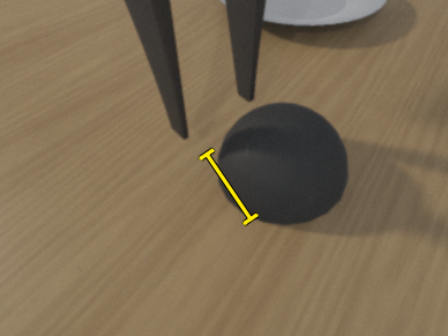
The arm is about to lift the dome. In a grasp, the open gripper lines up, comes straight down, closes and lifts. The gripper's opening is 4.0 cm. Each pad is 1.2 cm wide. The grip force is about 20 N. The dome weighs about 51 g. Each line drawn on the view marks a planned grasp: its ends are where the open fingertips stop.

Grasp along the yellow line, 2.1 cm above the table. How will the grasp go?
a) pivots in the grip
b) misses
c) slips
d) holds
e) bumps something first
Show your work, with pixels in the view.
Open fingertips: [206, 154] and [250, 219]
Way in: clear.
Between the pads: nothing. They close 0.4 cm to the side of it.
Answer: b
